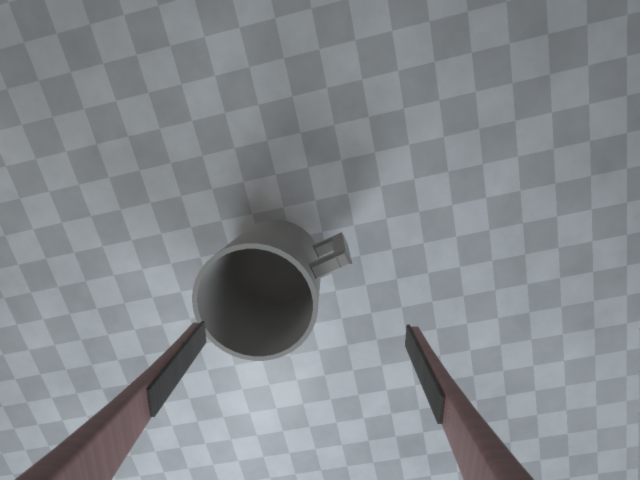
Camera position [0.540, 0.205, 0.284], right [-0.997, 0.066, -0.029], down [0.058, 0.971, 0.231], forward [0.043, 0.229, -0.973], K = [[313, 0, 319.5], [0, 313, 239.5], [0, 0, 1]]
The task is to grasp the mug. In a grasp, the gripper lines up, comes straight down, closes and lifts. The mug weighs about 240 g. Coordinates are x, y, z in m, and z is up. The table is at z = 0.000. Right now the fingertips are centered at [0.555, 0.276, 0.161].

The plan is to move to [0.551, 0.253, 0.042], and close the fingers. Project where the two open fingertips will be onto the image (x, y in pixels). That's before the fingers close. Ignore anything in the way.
[264, 227] and [374, 228]

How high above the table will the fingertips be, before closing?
0.042 m

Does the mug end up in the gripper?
No
